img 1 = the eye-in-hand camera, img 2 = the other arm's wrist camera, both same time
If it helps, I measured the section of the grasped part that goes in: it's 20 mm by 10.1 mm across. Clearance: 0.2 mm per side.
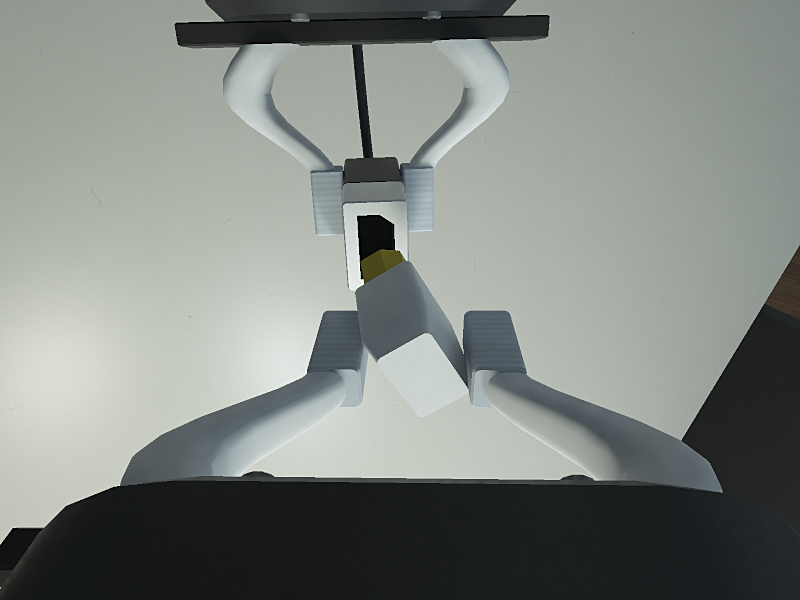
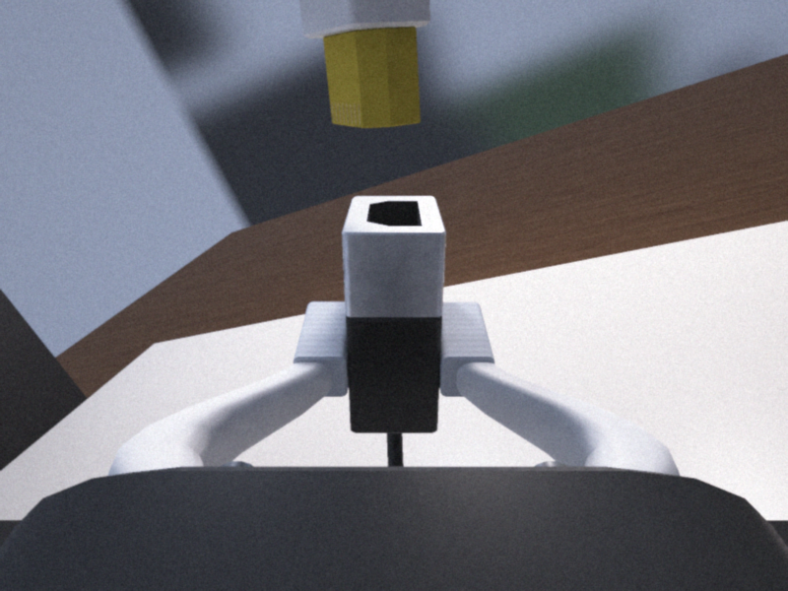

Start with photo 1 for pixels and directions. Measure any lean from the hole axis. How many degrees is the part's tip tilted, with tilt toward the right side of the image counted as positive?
-4°

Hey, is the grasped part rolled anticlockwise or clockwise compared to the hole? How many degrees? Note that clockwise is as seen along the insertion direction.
Anticlockwise, 29 deg

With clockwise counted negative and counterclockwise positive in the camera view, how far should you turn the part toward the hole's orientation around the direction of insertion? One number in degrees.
-29°

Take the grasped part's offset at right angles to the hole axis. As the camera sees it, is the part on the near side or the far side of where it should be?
the far side
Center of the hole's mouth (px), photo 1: (376, 247)
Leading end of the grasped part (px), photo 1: (396, 279)
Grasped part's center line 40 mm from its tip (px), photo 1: (422, 371)
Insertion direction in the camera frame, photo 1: [-0.07, -0.51, 0.86]
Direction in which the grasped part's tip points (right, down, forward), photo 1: [-0.14, -0.50, 0.86]
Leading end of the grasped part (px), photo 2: (370, 123)
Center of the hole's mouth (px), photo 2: (393, 212)
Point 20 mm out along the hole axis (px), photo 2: (393, 107)
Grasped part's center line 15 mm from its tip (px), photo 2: (363, 36)
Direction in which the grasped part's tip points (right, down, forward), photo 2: [0.07, 0.91, 0.41]
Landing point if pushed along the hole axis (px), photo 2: (372, 210)
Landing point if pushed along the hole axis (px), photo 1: (392, 252)

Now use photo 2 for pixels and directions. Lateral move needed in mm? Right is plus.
4 mm
